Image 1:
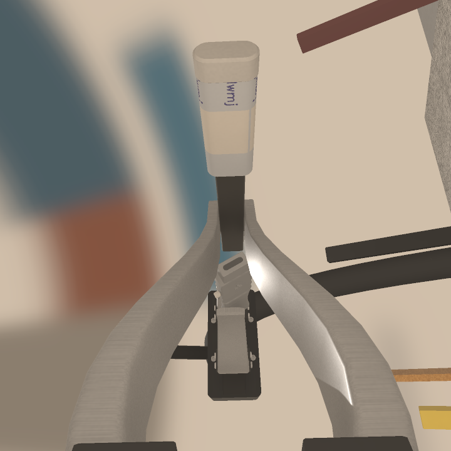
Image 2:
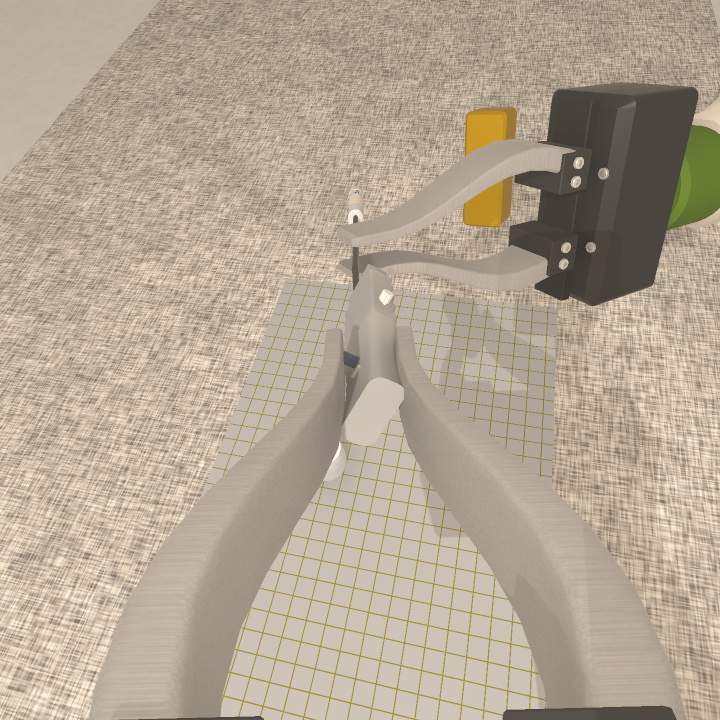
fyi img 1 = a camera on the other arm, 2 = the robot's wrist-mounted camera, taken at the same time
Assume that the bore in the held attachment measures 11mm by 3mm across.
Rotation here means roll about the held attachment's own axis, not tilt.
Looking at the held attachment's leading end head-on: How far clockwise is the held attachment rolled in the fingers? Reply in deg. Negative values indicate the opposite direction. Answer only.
-29
